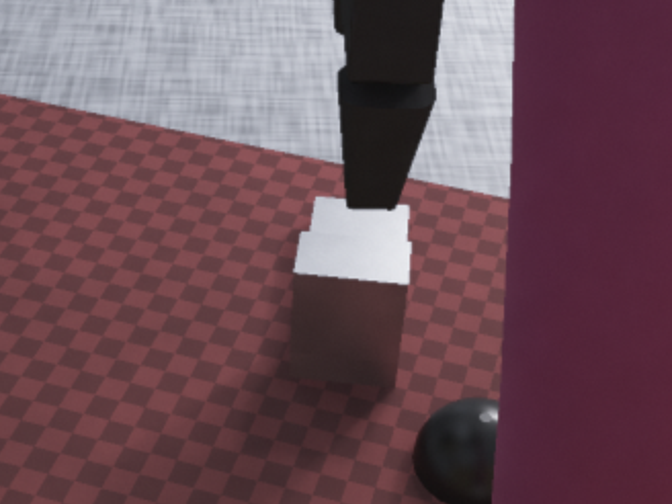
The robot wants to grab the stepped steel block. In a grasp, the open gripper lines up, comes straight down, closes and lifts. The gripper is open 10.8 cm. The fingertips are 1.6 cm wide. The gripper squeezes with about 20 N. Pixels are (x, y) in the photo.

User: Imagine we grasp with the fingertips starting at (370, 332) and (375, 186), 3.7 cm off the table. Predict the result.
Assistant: It's held firmly, and lifts cleanly.
